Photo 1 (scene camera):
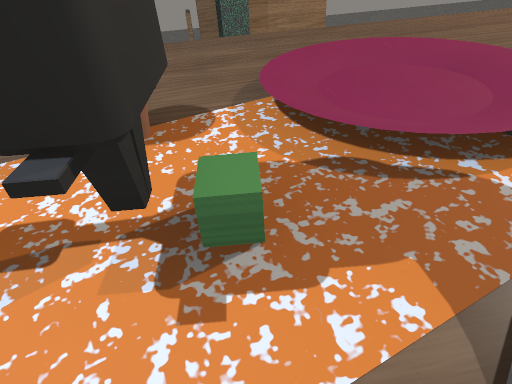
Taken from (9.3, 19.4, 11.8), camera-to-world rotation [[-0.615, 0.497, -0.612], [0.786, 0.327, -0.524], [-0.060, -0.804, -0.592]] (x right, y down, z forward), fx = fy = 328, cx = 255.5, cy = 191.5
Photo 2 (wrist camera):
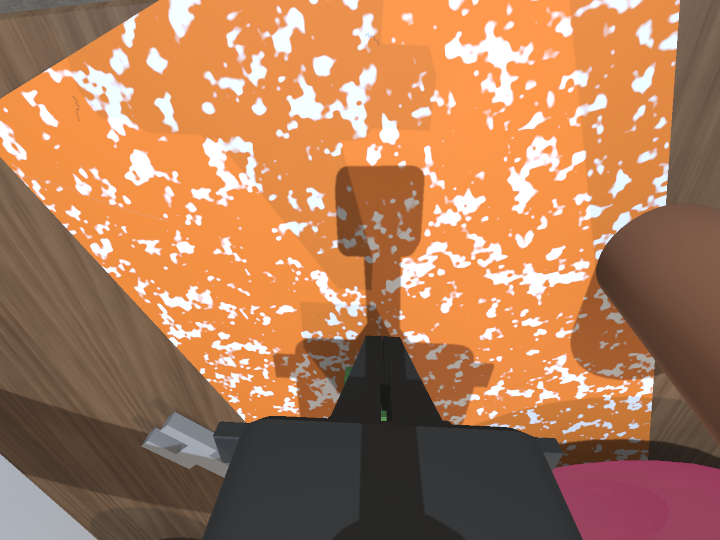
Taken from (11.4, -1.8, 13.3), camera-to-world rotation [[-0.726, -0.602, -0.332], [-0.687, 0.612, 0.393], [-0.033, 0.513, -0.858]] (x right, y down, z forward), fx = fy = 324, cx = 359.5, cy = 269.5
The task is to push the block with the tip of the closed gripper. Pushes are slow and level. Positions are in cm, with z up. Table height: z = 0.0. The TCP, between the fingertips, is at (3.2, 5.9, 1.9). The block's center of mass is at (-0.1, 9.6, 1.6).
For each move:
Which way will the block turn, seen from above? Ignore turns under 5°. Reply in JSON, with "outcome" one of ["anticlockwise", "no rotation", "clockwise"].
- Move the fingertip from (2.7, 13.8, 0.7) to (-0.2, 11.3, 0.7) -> {"outcome": "anticlockwise"}
